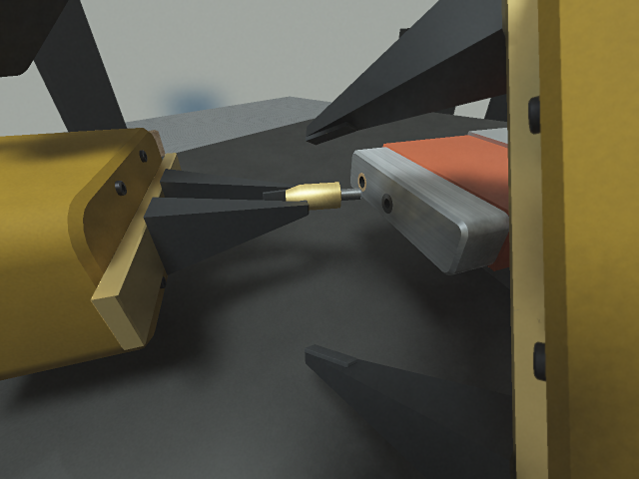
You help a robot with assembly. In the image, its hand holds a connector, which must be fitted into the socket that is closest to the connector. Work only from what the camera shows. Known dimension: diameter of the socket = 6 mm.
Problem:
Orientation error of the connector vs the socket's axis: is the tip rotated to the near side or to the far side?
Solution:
near side

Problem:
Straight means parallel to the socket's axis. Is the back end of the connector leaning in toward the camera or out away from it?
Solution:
away

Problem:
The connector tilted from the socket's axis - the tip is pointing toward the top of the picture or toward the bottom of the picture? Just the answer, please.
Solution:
down

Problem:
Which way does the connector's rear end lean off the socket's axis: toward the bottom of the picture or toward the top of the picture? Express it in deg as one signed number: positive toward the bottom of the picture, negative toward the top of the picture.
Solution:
-4

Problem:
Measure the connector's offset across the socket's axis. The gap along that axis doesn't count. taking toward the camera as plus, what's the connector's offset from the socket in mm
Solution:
+4 mm

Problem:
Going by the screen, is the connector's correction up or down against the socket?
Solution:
The correction is up on the screen.

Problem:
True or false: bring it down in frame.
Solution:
False
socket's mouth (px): (362, 182)
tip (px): (361, 193)
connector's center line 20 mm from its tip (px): (320, 196)
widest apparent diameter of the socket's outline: 12 px
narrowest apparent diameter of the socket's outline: 5 px
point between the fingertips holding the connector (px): (303, 199)
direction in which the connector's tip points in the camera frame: [0.99, -0.08, 0.08]
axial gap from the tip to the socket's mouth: 3 mm
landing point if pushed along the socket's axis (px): (367, 192)
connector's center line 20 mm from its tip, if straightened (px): (322, 199)
